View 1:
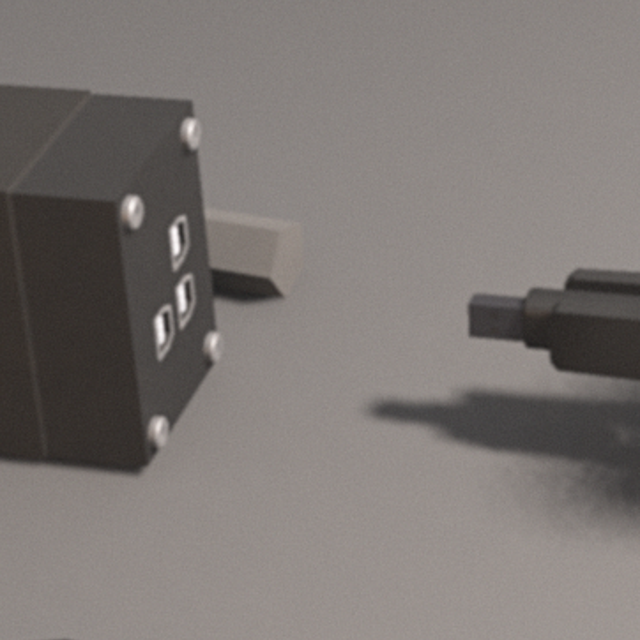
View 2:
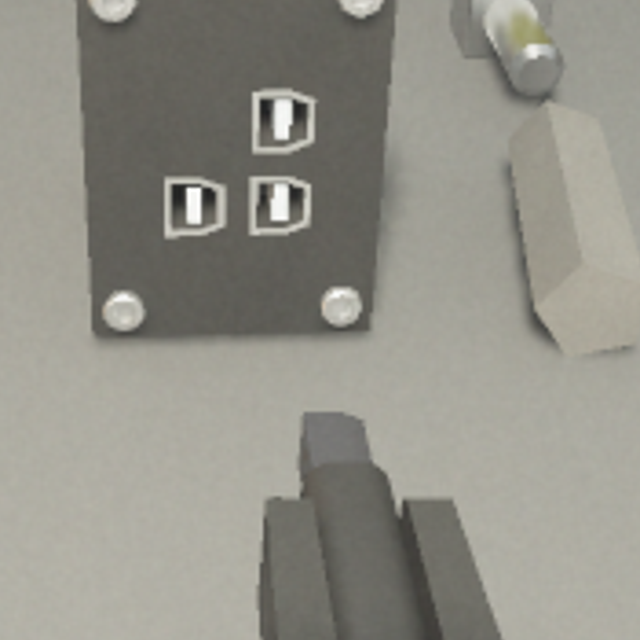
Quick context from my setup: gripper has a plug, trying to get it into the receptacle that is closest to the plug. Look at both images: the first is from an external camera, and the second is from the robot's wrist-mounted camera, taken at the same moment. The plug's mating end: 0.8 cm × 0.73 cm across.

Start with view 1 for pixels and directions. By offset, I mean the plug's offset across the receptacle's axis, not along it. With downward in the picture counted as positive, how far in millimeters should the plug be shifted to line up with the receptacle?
+2.6 mm
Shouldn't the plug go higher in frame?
No
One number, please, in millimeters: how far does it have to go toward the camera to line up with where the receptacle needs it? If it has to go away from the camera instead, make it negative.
-1.4 mm
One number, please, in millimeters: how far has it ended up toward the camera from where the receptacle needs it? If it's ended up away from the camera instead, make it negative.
+1.4 mm
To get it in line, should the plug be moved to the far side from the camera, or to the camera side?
To the far side from the camera, 1.4 mm.
